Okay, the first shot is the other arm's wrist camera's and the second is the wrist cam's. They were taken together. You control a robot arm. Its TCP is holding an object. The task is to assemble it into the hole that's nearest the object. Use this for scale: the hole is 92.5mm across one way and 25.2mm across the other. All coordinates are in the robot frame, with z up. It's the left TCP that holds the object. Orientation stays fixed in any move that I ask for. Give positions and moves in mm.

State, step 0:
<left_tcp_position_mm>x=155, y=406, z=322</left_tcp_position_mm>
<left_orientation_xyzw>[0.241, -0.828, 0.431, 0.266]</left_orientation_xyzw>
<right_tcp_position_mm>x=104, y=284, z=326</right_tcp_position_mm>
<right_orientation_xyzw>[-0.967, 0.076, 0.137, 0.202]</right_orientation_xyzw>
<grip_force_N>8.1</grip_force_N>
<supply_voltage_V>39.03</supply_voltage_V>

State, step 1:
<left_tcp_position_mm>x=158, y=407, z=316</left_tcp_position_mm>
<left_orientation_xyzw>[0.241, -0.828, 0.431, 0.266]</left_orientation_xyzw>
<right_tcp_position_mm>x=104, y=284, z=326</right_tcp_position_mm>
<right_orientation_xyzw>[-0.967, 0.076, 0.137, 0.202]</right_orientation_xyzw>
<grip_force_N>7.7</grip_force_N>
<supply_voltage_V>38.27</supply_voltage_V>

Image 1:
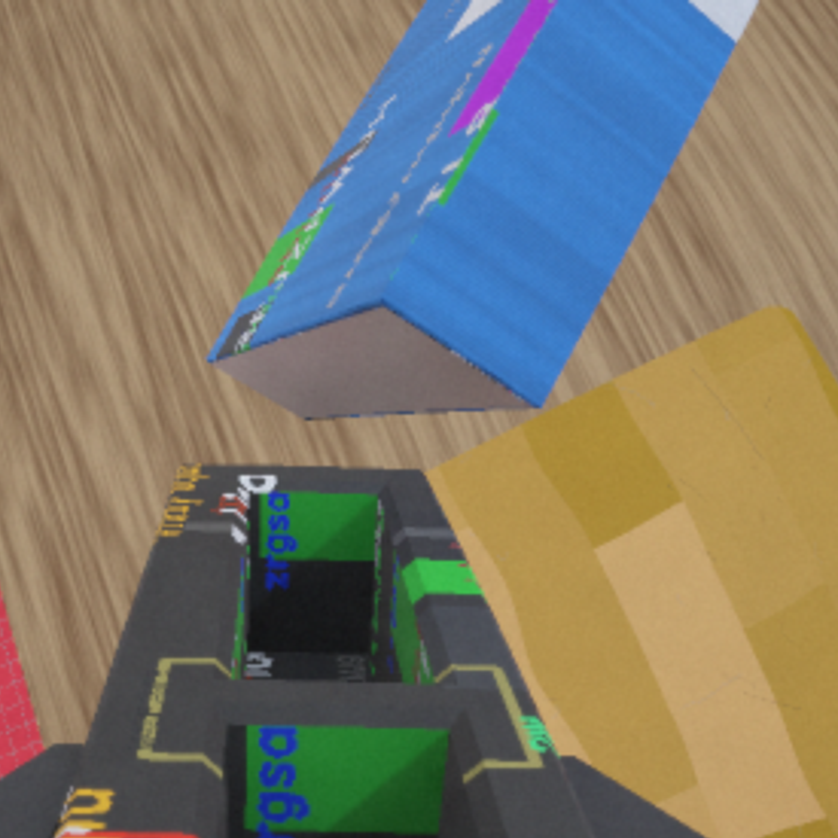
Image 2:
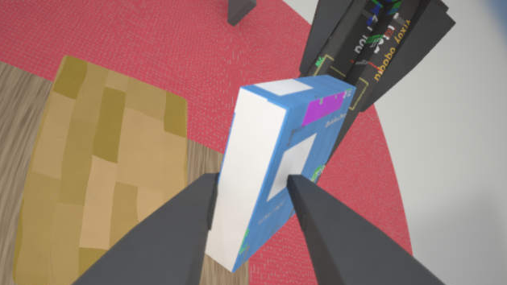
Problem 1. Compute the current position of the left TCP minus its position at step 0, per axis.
x=3, y=1, z=-6
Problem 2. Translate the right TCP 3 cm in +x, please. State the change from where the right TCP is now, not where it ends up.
x=30, y=0, z=0
